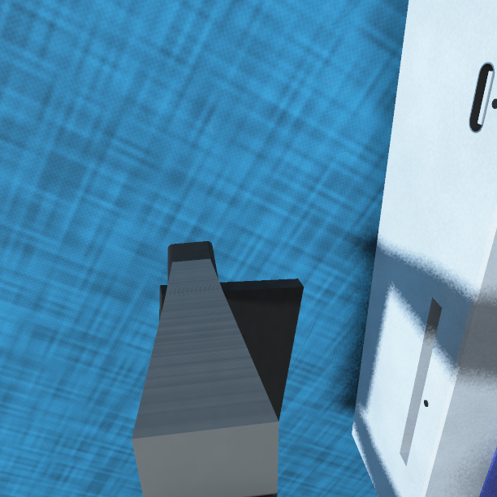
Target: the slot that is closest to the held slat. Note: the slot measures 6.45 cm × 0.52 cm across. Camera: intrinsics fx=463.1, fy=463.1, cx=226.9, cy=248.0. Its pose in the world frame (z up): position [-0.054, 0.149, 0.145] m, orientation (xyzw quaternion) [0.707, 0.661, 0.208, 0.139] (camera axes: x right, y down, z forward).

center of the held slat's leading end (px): (285, 369)
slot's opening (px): (418, 389)
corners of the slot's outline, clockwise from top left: (432, 297), (442, 307), (406, 466), (399, 453)
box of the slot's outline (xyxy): [399, 297, 442, 466]
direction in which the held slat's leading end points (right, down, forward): [0.97, -0.03, 0.23]
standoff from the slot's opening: 39 mm
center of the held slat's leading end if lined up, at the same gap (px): (292, 404)
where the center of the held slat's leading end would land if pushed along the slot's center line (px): (405, 356)

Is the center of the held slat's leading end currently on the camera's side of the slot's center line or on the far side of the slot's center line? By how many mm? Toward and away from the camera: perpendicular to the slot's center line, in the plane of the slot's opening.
far side, 4 mm

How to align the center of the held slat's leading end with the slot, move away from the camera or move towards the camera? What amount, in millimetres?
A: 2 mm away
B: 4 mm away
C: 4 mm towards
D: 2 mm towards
C

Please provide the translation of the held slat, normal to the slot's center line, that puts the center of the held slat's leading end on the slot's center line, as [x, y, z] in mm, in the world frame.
[4.2, 0.0, 10.2]

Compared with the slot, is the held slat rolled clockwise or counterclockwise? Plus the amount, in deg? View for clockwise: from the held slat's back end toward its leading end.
0°

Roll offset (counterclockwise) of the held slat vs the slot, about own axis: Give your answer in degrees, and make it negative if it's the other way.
0

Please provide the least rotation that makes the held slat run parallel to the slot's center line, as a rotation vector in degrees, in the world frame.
[6, 0, 7]

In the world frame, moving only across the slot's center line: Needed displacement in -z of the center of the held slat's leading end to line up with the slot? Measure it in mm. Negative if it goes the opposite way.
-10

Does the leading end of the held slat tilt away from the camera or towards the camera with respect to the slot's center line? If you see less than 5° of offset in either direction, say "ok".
away

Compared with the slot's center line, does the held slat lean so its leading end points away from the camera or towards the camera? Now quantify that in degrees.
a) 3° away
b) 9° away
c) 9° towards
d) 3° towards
b

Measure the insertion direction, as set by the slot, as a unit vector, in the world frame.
[0.00, 1.00, 0.00]
